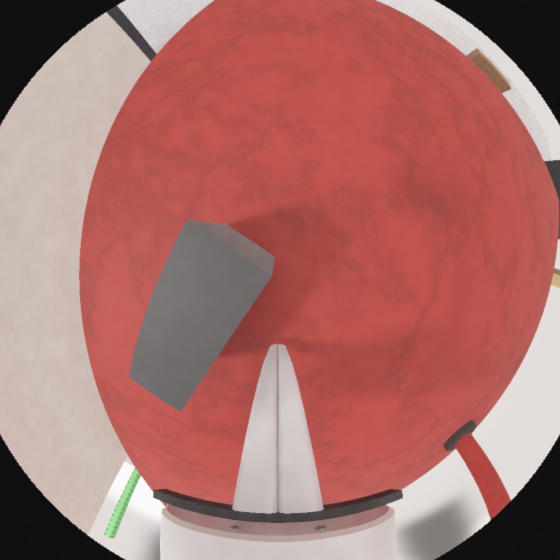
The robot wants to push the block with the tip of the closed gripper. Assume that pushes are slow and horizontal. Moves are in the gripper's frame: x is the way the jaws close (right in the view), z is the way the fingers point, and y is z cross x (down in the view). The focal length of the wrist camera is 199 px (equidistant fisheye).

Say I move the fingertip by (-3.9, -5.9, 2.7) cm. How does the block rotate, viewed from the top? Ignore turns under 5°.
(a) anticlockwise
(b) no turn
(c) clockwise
a
